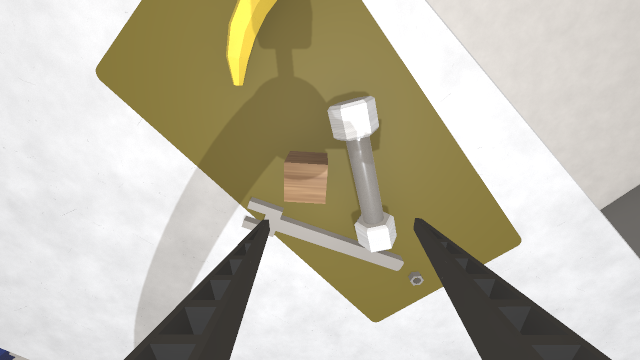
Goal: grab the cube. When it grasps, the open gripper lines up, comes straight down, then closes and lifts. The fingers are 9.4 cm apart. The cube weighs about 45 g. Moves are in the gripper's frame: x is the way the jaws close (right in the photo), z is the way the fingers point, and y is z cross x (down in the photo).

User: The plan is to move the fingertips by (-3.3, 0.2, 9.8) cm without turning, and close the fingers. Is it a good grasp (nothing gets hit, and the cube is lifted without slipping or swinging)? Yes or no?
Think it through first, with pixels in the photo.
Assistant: Open fingertips: (258, 175) and (347, 173)
Their height above the table: 2.6 cm
Way in: clear.
The fingers overlap it by 1.6 cm from their tips.
Width at the pads: 4.2 cm
Once gripped, the pads press on it head-on.
Weight: about 45 g
Center of mass: (306, 176), 0.4 cm horizontally from the middle of where it's gripped
The pads can hold that.
Answer: Yes

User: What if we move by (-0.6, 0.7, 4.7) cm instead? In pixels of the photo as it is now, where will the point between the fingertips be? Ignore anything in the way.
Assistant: (330, 201)

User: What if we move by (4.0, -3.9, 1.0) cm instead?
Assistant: (404, 161)
